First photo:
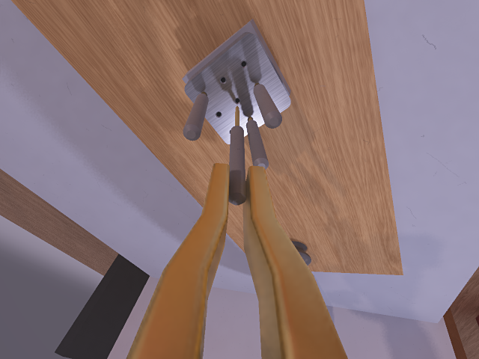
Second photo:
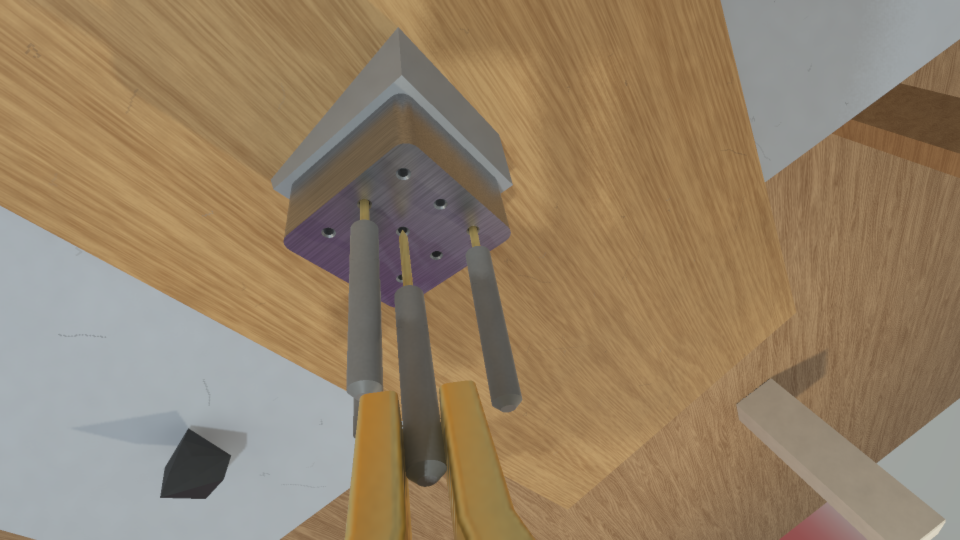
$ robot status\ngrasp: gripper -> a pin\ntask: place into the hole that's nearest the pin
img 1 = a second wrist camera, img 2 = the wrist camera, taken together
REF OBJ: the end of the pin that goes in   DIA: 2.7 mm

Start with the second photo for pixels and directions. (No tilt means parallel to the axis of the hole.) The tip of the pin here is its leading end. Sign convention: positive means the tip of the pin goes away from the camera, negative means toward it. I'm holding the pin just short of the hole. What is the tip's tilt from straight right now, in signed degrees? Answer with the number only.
10

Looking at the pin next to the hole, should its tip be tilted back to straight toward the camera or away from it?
Its tip should be tilted back toward the camera.

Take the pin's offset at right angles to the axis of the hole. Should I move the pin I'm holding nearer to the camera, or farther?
I should move it farther.
